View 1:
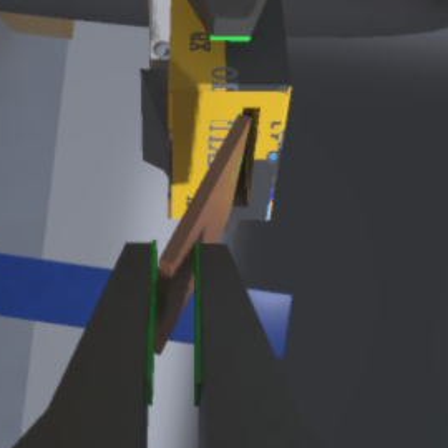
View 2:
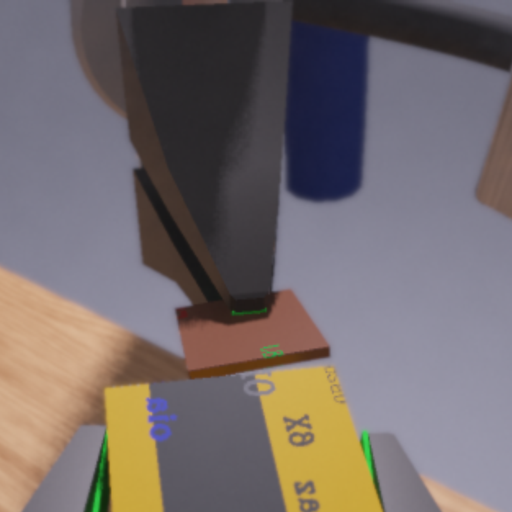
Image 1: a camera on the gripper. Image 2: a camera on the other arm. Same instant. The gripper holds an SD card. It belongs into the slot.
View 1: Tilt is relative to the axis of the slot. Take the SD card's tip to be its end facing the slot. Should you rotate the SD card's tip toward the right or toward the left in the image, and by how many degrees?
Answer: Toward the left, 21°
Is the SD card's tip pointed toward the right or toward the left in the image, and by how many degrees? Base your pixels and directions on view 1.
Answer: Toward the right, 21°
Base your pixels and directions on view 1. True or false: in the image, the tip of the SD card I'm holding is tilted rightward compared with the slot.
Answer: True
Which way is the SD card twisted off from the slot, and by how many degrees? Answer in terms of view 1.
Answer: Clockwise, 5°
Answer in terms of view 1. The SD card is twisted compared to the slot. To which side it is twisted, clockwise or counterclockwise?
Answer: Clockwise
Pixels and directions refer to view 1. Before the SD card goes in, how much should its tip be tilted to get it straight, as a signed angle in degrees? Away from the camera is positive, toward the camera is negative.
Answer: -3°
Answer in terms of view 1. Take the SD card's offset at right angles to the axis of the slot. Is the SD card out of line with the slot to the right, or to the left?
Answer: left
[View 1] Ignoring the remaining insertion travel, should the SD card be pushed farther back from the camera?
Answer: Yes.
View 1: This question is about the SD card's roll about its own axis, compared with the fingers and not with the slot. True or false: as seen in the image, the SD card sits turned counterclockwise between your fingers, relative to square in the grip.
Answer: False
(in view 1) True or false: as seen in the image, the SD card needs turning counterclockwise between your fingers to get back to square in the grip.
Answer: True
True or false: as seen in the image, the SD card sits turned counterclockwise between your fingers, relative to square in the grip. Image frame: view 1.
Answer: False
